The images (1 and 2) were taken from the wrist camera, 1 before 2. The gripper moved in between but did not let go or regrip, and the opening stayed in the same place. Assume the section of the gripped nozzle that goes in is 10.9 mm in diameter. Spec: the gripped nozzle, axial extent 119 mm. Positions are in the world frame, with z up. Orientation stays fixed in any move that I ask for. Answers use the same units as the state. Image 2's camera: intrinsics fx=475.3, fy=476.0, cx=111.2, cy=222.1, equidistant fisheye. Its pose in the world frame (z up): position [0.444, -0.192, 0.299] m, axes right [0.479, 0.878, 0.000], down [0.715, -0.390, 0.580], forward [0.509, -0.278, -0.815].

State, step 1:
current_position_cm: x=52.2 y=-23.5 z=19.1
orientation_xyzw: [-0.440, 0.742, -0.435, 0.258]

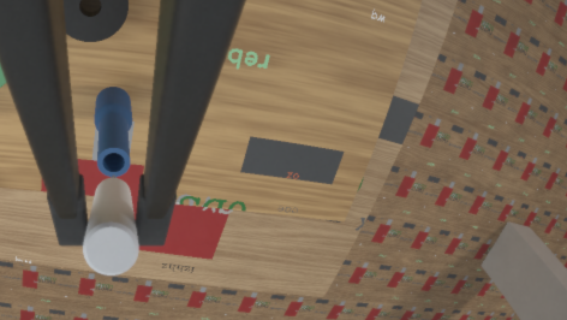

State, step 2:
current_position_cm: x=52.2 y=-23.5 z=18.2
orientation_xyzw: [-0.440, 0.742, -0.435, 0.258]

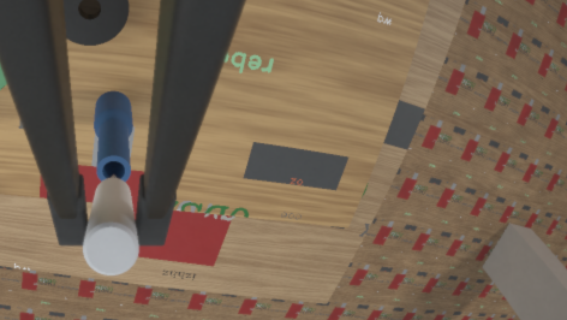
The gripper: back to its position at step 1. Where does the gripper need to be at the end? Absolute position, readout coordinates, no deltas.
x=52.2 y=-23.5 z=19.1
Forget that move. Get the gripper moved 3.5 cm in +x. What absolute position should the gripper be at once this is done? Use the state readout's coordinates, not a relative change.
x=55.7 y=-23.5 z=18.2
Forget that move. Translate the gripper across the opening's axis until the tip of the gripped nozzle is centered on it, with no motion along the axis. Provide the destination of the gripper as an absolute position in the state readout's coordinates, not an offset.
x=52.2 y=-23.5 z=18.2
